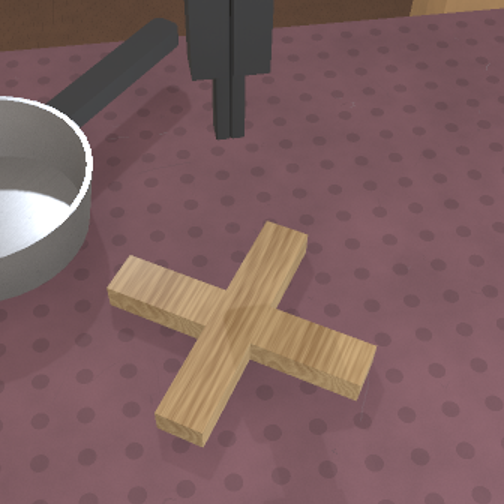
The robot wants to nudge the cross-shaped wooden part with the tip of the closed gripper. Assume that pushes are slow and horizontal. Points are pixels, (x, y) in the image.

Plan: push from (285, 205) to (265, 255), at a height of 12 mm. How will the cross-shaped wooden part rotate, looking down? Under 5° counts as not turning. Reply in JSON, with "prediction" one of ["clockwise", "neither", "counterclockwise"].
{"prediction": "neither"}
